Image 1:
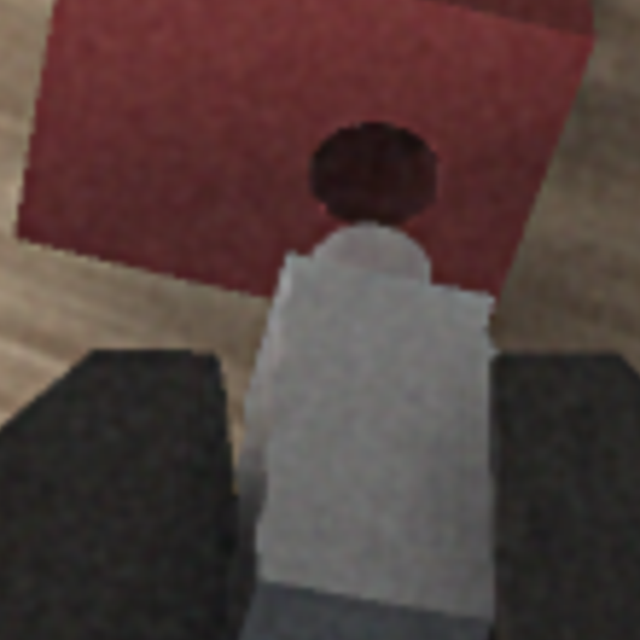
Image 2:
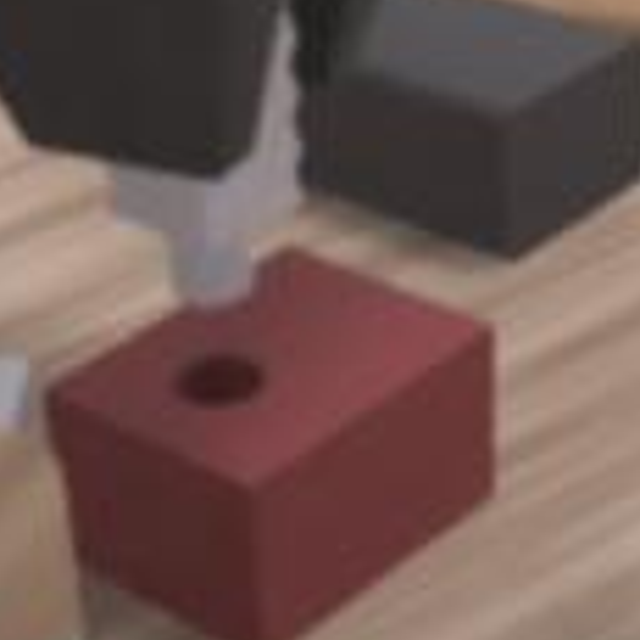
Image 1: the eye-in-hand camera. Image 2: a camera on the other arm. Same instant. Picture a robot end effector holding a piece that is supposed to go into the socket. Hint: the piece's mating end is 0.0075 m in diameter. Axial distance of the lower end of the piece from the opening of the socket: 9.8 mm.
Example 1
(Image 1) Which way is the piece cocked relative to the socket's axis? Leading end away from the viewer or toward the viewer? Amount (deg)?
0°
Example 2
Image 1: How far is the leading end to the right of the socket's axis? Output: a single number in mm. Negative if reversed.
0
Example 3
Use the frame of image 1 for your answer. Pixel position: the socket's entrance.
(374, 177)
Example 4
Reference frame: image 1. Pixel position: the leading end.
(369, 270)
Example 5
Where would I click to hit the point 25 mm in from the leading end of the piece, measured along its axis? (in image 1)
(353, 580)
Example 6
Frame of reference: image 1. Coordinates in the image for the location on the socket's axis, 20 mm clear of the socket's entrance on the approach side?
(363, 383)
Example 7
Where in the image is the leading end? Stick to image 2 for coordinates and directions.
(211, 285)
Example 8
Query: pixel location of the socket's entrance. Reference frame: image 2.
(218, 379)
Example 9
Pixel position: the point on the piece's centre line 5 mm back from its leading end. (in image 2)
(207, 235)
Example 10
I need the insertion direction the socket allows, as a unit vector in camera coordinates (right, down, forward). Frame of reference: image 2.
[0.01, 0.87, 0.49]
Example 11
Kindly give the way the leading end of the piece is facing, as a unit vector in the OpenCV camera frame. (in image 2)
[0.01, 0.87, 0.49]
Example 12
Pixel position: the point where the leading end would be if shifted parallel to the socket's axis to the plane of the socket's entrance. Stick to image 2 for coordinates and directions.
(218, 379)
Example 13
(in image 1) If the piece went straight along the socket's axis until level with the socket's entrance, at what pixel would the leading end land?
(374, 177)
